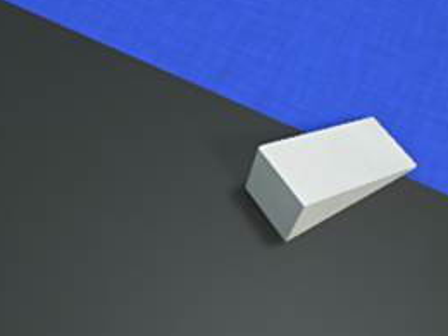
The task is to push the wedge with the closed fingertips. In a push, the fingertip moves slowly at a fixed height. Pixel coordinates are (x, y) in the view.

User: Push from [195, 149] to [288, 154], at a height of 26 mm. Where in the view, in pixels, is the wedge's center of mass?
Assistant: [319, 175]

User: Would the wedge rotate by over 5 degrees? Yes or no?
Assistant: No
